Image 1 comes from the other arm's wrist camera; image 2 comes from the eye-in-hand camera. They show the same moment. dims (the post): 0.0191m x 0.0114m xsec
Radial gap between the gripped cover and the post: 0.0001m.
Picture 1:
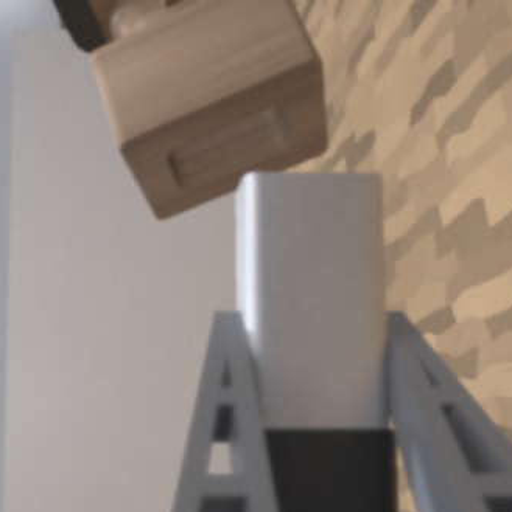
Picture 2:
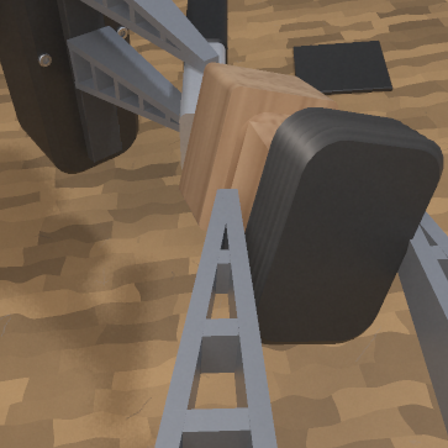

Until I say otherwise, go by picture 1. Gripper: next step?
Tilt the gripped cover's tail end 18 degrees right and 15 degrees towards the camera, pivoting on its leading end. Twist it 15 degrees counterclockwise, as seen from its tail end. Move the gripped cover 11 mm right and 7 mm towards the camera. Then guide it straight on.
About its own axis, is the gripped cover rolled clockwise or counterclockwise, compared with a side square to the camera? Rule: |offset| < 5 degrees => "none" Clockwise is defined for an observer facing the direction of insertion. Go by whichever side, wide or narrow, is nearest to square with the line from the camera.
none
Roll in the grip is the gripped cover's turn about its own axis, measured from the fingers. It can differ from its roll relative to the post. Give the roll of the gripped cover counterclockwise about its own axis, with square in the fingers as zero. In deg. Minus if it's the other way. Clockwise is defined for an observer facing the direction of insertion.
-12
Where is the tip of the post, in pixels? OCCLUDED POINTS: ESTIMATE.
(306, 186)
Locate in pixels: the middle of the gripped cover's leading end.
(230, 150)
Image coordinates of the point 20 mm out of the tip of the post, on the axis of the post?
(303, 52)
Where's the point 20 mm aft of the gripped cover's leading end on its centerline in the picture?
(193, 57)
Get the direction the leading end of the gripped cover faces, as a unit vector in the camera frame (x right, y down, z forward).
[0.26, 0.89, -0.37]
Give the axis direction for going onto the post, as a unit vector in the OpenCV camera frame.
[0.00, 1.00, -0.08]
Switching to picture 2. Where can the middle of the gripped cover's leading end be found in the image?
(237, 136)
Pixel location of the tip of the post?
(202, 145)
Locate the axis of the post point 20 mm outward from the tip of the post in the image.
(200, 198)
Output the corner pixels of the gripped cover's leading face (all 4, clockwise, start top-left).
(205, 60), (301, 77), (264, 199), (177, 191)
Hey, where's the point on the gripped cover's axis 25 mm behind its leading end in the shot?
(279, 181)
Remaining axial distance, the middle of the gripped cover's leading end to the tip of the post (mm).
9 mm
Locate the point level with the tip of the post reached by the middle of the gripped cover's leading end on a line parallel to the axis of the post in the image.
(237, 113)
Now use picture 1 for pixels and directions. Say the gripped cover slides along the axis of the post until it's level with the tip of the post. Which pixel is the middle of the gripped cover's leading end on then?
(231, 205)
